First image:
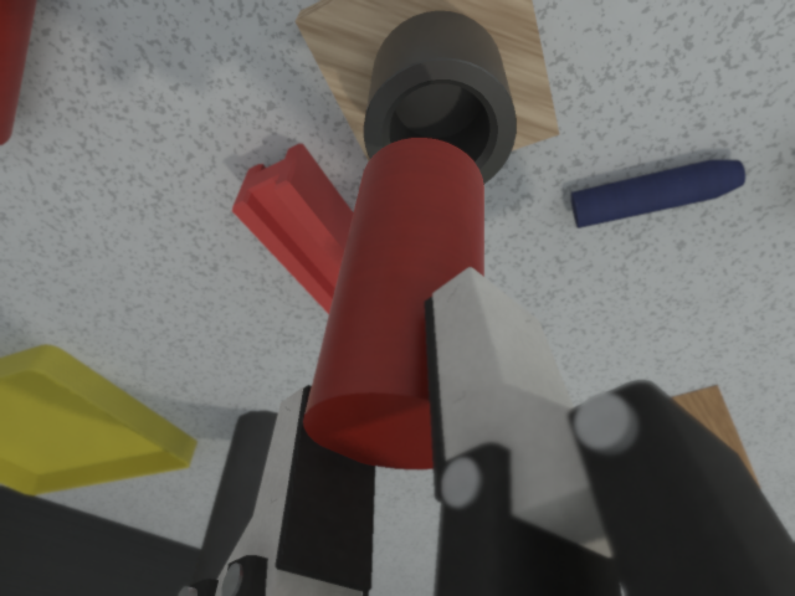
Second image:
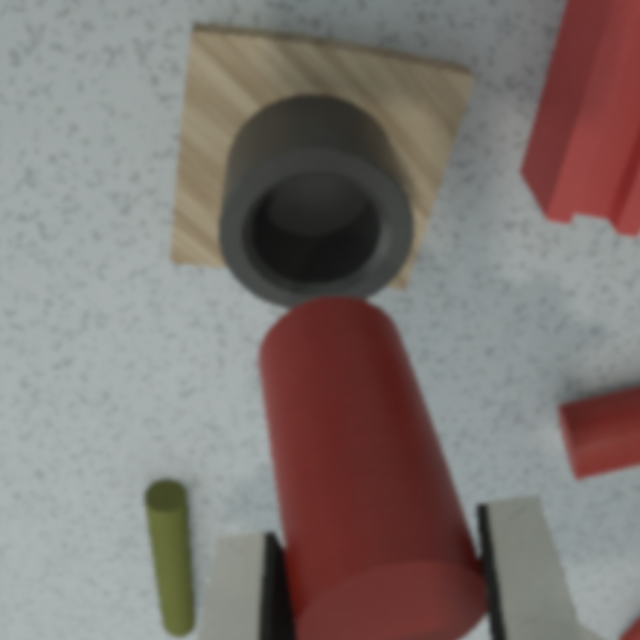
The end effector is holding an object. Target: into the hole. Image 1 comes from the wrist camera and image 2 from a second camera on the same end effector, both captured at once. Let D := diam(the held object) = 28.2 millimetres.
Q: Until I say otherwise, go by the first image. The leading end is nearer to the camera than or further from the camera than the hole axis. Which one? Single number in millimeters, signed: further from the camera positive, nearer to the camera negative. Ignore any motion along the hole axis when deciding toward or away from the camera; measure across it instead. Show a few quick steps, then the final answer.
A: The first image: leading end at (422, 191), hole at (439, 137)
The second image: leading end at (330, 356), hole at (316, 236)
Let g be the gap along the axis, d the offset away from the first image's camera, and s the offset to the right in the first image
s ≈ -4.7 mm
In the first image it looks 11.6 mm out along the axis: 0.49 g + 0.87 d + 0.03 s = 11.6
In the second image it looks 23.4 mm out along the axis: 0.51 g - 0.72 d - 0.47 s = 23.4
Solving: g = 33.8 mm, d = -5.5 mm
Answer: -5.5
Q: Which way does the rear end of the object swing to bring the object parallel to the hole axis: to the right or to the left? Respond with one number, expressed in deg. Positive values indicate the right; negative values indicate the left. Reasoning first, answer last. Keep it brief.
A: Leading end at (422, 191)
50 mm back along its center line: (399, 383)
If it were straight, that would be at (421, 372)
The difference has a component of 23.3 px to the left
At about 6.07 px/mm, that's 23.3 / 6.07 = 3.8 mm
Its rear end leans asin(3.8 / 50) = 4° that way, so its leading end points to the right
Answer: 4
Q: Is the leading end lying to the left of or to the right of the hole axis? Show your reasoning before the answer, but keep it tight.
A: Leading end at (422, 191), hole at (439, 137)
Gap along the axis ≈ 33.9 mm
Pushed straight in, it lands at (422, 119)
Its miss has a component of 16.8 px to the left
Scale that way ≈ 3.59 px/mm
Offset = 16.8 / 3.59 = 4.7 mm
Answer: left
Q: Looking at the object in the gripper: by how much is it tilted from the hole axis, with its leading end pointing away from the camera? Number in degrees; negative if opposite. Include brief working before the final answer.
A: Leading end at (422, 191)
50 mm back along its center line: (399, 383)
If it were straight, that would be at (421, 372)
The difference has a component of 11.9 px further from the camera
At about 3.44 px/mm, that's 11.9 / 3.44 = 3.5 mm
Its rear end leans asin(3.5 / 50) = 4° that way, so its leading end points nearer to the camera
Answer: -4
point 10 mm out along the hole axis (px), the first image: (440, 156)
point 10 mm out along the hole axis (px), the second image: (318, 260)
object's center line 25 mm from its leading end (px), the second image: (353, 447)
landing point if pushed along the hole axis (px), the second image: (322, 262)
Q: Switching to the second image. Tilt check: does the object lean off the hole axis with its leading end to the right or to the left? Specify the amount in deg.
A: 6 degrees left
